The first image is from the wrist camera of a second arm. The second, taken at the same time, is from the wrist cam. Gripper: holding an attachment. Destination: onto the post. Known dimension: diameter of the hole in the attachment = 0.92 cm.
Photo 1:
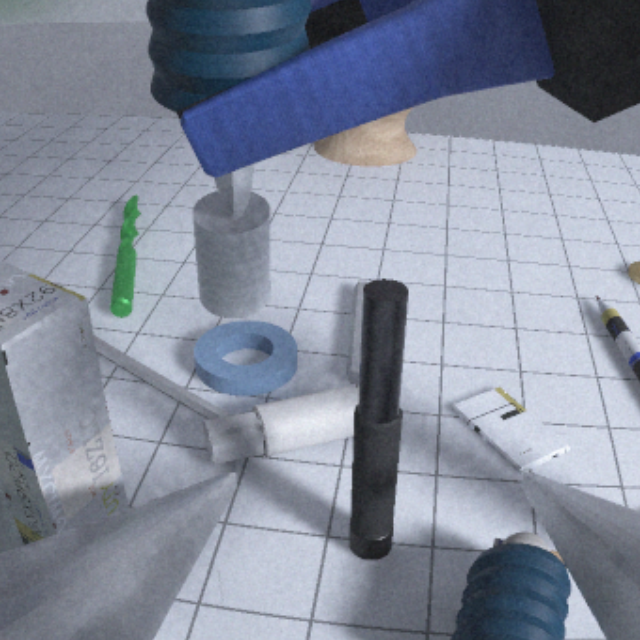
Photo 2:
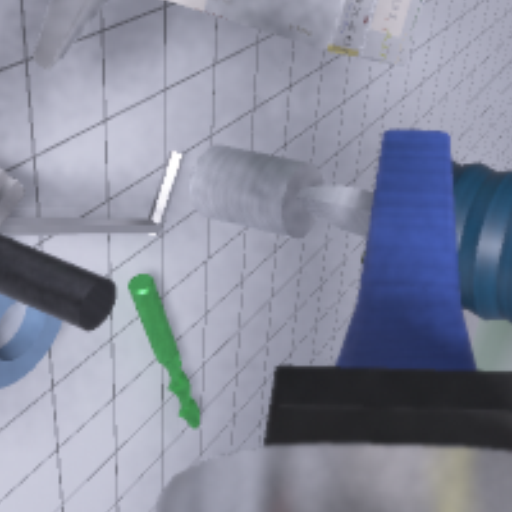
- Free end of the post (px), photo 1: (386, 290)
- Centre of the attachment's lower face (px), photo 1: (234, 294)
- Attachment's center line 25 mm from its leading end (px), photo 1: (230, 180)
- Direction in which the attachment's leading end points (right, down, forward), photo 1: [-0.10, 0.77, 0.63]
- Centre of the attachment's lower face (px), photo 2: (213, 180)
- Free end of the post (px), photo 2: (98, 305)
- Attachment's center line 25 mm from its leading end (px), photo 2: (334, 207)
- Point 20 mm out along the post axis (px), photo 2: (204, 350)
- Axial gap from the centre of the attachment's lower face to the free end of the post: 2.7 mm
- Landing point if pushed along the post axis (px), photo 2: (200, 175)
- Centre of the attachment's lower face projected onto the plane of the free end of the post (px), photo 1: (235, 307)
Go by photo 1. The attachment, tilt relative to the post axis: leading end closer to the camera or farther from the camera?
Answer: Farther
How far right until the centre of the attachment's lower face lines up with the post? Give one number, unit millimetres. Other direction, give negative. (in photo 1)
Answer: +28.7
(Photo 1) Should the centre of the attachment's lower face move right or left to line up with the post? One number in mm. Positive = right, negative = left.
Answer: +28.7
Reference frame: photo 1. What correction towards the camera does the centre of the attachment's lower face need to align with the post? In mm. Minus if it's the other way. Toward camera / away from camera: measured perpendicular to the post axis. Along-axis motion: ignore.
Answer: -6.8
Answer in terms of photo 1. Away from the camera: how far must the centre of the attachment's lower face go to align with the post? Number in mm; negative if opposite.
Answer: +6.8
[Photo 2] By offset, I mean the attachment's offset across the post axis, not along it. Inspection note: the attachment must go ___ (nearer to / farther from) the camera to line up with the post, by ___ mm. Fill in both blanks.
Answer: Nearer to, 13.1 mm
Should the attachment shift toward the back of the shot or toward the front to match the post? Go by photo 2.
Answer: Toward the front
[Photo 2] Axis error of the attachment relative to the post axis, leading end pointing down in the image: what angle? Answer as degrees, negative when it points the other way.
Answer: +5.7
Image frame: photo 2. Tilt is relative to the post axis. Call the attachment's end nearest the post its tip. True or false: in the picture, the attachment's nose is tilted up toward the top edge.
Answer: False
